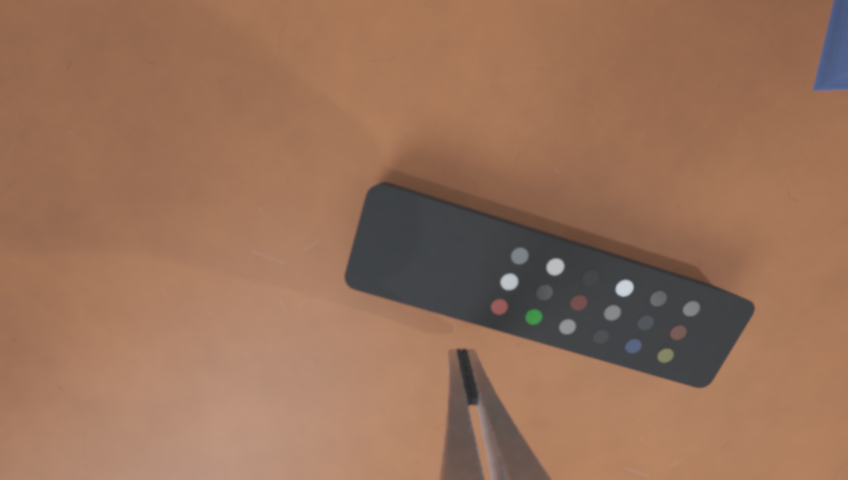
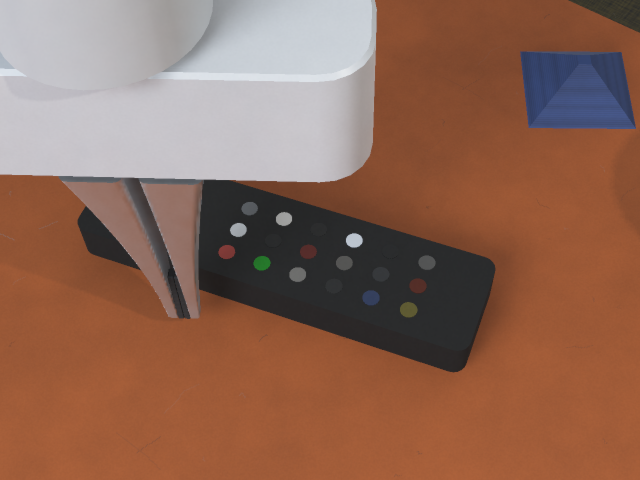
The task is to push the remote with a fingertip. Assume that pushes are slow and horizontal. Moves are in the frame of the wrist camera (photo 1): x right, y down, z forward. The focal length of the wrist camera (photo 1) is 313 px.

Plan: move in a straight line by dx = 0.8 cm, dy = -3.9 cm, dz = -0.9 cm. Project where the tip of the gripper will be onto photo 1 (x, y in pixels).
(481, 273)

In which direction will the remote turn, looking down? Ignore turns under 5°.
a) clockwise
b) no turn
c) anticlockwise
a

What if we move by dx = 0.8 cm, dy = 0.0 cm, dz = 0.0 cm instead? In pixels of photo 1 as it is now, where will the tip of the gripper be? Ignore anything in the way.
(477, 352)
